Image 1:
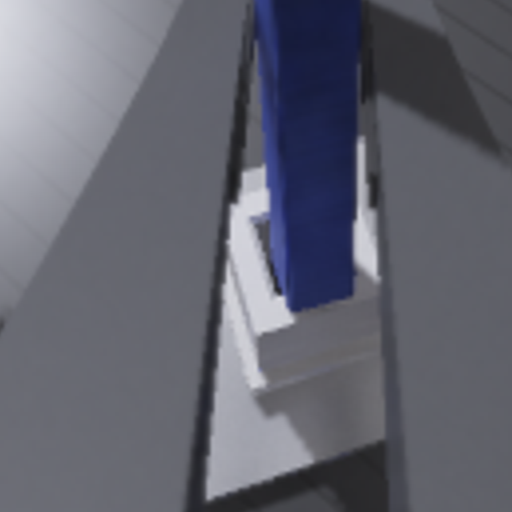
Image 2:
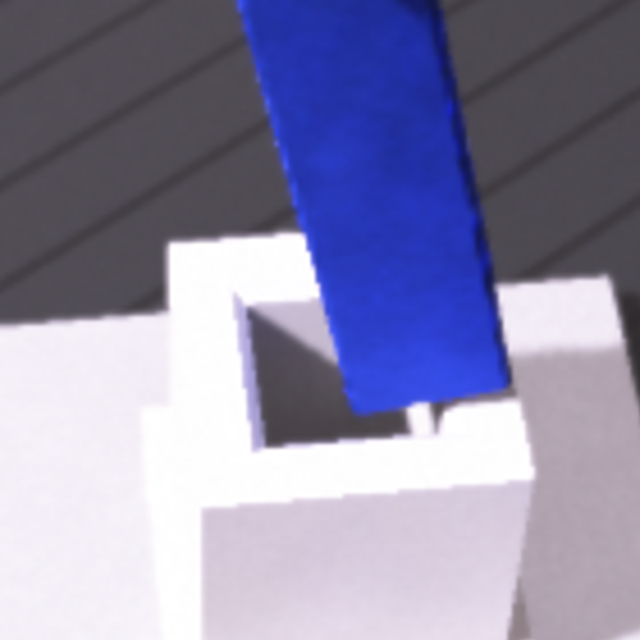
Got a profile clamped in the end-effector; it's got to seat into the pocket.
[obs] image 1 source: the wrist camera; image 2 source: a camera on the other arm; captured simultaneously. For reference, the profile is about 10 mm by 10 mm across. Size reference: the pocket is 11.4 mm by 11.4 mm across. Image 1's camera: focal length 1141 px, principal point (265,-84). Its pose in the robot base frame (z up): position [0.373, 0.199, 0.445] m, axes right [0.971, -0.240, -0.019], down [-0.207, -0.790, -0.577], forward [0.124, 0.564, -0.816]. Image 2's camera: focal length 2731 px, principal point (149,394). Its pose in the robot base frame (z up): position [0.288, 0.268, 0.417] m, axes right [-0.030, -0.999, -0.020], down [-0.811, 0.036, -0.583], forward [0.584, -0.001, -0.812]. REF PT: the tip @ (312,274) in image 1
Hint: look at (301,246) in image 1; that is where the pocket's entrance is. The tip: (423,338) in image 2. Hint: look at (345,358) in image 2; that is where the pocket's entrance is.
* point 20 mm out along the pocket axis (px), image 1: (302,195)
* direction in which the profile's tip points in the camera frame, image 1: [0.04, 0.73, 0.68]
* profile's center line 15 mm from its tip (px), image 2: (386,183)
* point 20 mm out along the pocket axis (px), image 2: (358,149)
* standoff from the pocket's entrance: 1.3 mm
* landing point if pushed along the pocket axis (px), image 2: (422,350)
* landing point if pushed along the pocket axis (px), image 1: (312,277)
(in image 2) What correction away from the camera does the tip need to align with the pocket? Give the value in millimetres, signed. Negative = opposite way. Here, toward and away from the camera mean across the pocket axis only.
-1.1
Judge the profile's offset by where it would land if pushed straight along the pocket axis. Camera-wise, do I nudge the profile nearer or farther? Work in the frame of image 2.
nearer
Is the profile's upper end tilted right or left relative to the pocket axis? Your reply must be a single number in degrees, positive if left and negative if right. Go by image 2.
+12
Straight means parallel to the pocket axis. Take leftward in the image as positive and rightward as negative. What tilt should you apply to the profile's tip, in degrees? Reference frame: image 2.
12°
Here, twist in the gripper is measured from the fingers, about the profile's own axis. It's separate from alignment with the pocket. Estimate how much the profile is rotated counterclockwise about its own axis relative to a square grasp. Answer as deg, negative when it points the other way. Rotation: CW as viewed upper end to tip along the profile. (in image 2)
+17
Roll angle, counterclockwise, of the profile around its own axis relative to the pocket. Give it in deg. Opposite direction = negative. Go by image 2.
-2
